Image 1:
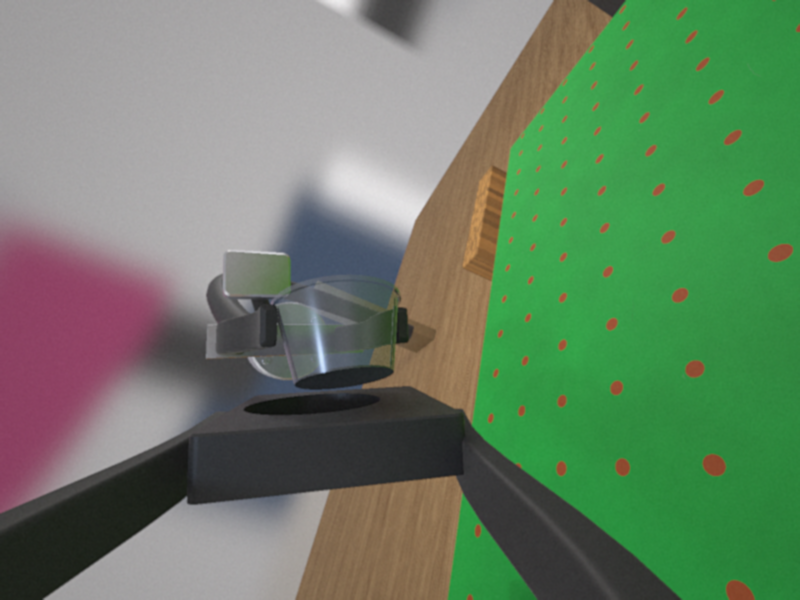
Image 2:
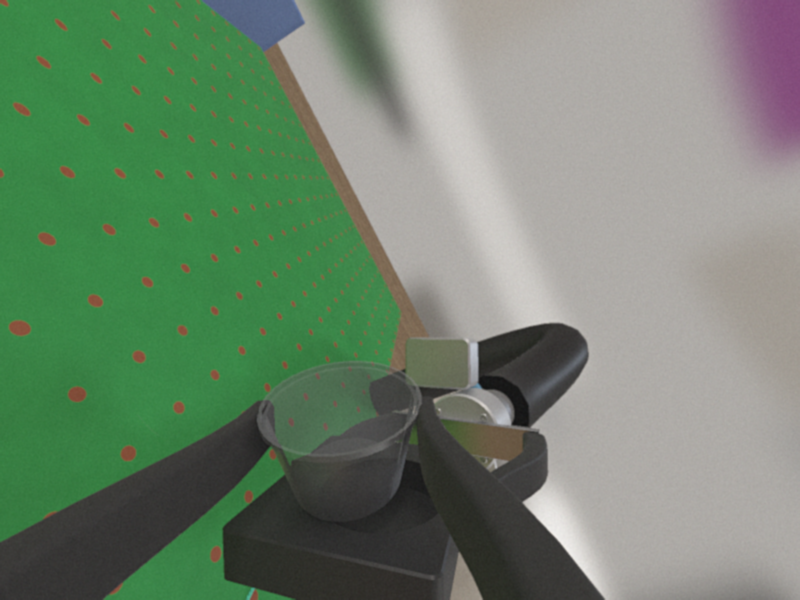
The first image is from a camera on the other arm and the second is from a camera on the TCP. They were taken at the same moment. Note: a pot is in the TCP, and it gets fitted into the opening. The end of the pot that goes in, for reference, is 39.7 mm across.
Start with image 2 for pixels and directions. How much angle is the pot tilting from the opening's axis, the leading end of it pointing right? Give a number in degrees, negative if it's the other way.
2.2
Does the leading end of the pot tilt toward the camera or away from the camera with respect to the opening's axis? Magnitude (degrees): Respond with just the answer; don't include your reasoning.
away, 16.0°
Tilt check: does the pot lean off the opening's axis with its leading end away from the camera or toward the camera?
away
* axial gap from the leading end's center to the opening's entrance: 7.3 mm
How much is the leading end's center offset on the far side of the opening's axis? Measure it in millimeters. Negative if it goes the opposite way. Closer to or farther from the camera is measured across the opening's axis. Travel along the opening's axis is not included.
-1.0
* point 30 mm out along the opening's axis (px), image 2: (382, 411)
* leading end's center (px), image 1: (345, 379)
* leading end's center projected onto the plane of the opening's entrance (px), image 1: (345, 398)
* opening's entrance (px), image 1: (315, 402)
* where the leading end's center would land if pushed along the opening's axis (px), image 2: (349, 493)
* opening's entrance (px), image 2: (383, 489)
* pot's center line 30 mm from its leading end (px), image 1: (338, 310)
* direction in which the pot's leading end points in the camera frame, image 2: [0.03, 0.95, 0.31]
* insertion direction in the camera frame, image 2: [0.02, 1.00, 0.03]
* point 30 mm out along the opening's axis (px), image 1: (314, 322)
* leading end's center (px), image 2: (348, 474)
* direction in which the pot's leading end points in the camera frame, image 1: [0.16, 0.91, -0.37]
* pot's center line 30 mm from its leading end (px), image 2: (342, 405)
